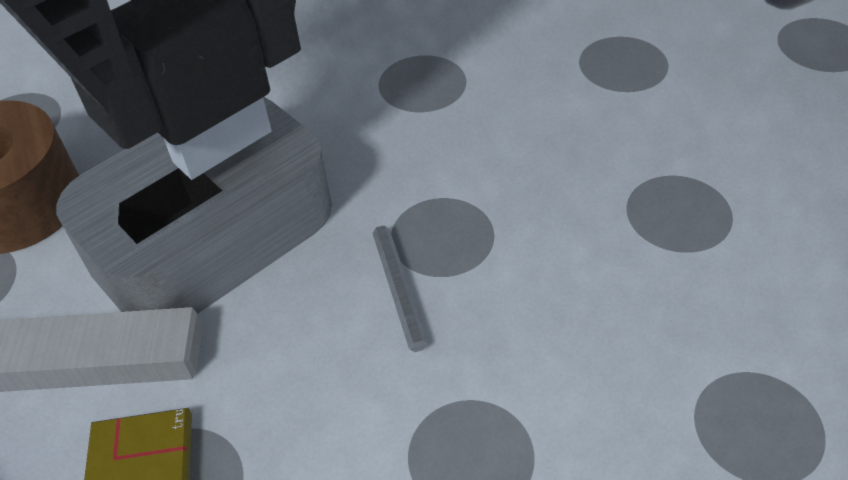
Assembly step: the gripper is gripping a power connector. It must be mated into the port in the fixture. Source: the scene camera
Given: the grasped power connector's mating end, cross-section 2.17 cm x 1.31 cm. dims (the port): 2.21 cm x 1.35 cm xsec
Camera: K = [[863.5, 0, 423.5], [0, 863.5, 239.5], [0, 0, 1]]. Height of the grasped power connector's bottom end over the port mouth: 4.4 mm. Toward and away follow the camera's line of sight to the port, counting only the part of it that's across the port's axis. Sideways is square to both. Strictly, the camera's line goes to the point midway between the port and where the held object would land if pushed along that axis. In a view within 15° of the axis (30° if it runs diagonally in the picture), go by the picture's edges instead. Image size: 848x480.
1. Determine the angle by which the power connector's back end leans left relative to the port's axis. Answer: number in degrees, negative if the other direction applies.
0.0
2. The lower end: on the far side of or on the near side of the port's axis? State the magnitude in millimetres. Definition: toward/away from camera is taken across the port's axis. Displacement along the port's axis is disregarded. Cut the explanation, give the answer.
8.5 mm to the far side
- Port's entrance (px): (164, 201)
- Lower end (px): (216, 141)
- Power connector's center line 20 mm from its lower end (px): (194, 72)
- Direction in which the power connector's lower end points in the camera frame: [0.05, 0.64, 0.76]
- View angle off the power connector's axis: 49.1°
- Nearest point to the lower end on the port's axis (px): (159, 187)
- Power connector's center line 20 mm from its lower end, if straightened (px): (194, 72)
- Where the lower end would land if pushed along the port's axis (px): (221, 155)
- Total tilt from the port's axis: 0.1°
